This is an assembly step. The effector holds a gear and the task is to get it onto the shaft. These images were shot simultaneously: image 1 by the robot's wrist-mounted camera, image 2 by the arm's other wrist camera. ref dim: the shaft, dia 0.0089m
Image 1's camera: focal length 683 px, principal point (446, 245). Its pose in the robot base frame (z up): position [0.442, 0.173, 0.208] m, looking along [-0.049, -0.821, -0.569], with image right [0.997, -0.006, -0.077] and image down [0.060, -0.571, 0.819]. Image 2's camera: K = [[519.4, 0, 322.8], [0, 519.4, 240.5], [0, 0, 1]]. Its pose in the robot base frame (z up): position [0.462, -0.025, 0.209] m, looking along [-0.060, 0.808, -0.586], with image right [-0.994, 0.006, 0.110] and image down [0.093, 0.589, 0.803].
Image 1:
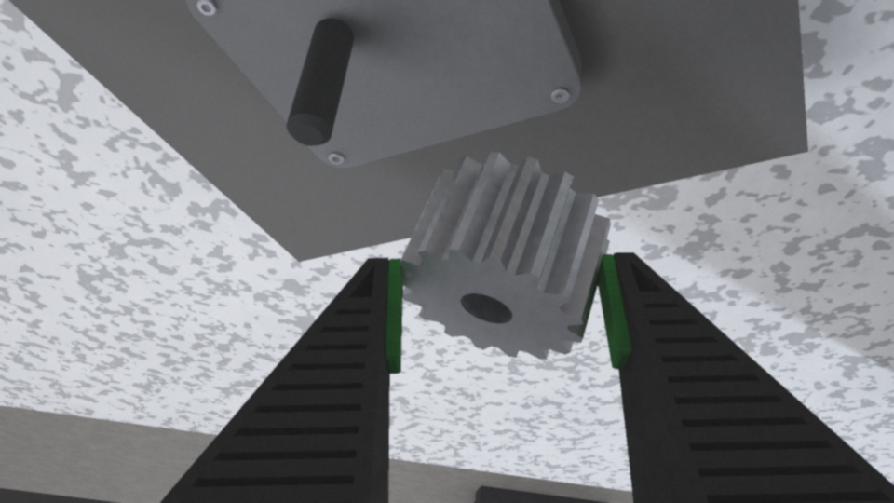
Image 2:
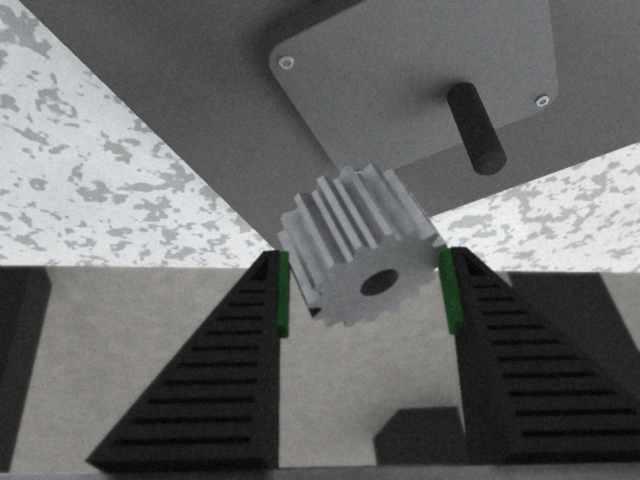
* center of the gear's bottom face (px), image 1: (520, 216)
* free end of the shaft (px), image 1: (307, 135)
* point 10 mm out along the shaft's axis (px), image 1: (297, 174)
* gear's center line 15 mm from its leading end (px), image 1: (495, 282)
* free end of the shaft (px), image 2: (491, 167)
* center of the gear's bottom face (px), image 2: (343, 217)
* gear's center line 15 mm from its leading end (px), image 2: (369, 264)
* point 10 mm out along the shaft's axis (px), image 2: (503, 195)
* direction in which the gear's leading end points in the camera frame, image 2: [-0.37, -0.73, 0.57]
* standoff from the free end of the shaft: 15 mm
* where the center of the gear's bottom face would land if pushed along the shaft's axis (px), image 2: (335, 173)
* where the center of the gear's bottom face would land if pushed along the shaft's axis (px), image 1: (521, 157)
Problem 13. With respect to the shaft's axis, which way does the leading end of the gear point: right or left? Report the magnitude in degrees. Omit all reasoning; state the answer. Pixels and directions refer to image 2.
15° left
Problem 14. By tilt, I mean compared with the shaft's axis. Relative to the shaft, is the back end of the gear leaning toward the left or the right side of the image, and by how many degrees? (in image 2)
Toward the right side, 15 degrees
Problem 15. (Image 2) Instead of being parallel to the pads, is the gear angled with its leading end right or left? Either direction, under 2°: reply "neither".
left
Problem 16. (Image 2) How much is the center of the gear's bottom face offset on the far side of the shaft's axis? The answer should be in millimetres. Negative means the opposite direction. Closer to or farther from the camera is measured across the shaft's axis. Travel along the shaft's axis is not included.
-16
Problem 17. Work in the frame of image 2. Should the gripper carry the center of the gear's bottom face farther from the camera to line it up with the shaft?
yes
